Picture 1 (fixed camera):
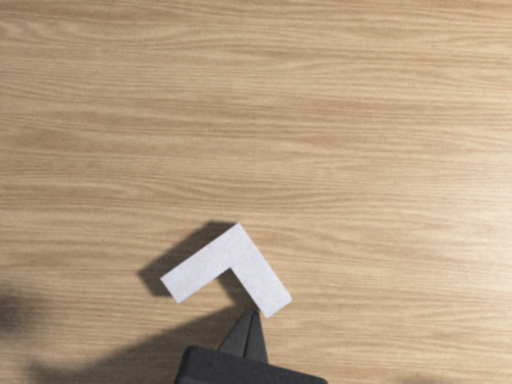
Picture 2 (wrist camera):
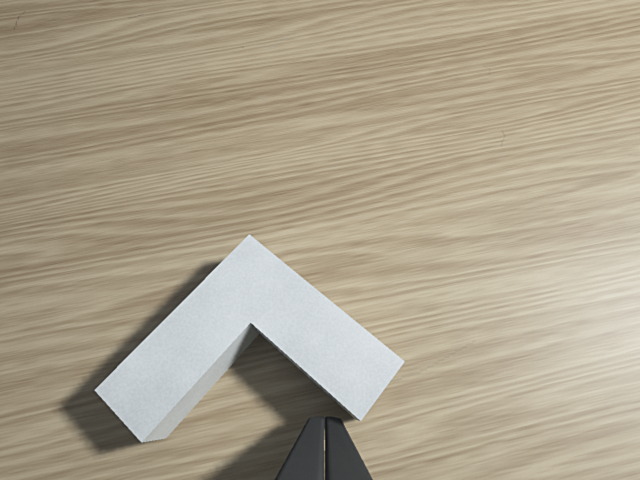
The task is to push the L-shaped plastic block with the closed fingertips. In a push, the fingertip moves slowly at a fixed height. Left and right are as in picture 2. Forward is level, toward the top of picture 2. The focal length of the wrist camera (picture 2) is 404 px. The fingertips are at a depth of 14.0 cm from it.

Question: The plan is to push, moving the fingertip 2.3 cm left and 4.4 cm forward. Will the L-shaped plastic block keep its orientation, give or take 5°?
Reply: No

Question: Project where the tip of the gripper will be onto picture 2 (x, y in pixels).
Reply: (266, 298)
